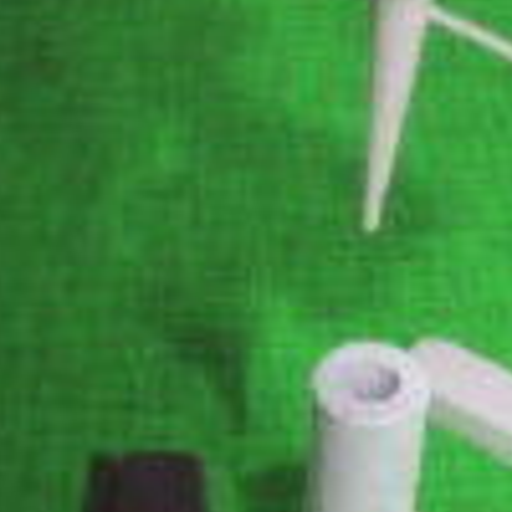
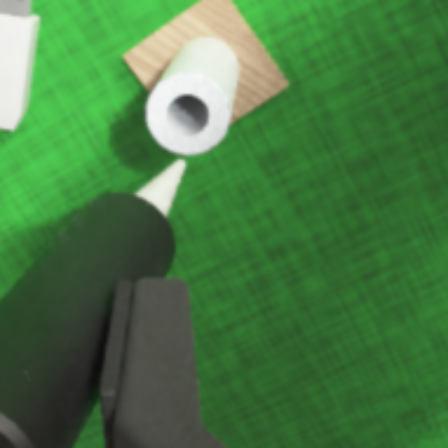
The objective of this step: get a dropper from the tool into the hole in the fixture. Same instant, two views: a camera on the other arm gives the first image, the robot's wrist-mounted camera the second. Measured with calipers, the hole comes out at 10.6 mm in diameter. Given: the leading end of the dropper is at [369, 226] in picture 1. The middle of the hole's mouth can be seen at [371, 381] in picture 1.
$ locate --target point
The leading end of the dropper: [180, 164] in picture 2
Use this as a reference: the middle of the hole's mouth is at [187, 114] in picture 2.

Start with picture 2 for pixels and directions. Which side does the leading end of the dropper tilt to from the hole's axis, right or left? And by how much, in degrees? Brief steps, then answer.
Leading end at [180, 164]
50 mm back along its center line: [115, 254]
If it were straight, that would be at [148, 257]
The difference has a component of 34.1 px left
At about 6.37 px/mm, that's 34.1 / 6.37 = 5.4 mm
Its tail end leans asin(5.4 / 50) = 6° that way, so its leading end points right
=> 6 degrees right

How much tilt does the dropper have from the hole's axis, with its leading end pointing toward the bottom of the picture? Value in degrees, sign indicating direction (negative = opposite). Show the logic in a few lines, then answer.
Leading end at [180, 164]
50 mm back along its center line: [115, 254]
If it were straight, that would be at [148, 257]
The difference has a component of 1.6 px toward the top of the picture
At about 5.95 px/mm, that's 1.6 / 5.95 = 0.3 mm
Its tail end leans asin(0.3 / 50) = 0° that way
=> 0

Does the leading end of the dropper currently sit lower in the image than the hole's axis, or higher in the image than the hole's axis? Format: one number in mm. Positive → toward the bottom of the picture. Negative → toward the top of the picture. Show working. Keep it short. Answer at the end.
Leading end at [180, 164], hole at [187, 114]
Gap along the axis ≈ 34.1 mm
Pushed straight in, it lands at [194, 124]
Its miss has a component of 9.2 px toward the bottom of the picture
Scale that way ≈ 3.97 px/mm
Offset = 9.2 / 3.97 = 2.3 mm
=> 2.3
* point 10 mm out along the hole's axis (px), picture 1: [375, 339]
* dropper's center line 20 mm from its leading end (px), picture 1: [385, 109]
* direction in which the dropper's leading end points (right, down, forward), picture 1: [-0.04, 0.72, 0.70]
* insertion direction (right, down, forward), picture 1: [0.02, 0.65, 0.76]
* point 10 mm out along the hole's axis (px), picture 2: [183, 125]
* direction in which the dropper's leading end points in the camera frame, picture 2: [0.17, -0.44, 0.88]
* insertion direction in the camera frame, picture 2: [0.06, -0.45, 0.89]
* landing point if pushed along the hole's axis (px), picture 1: [355, 382]

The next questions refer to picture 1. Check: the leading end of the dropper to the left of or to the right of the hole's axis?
left

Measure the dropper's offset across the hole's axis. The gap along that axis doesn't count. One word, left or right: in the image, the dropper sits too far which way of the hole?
left
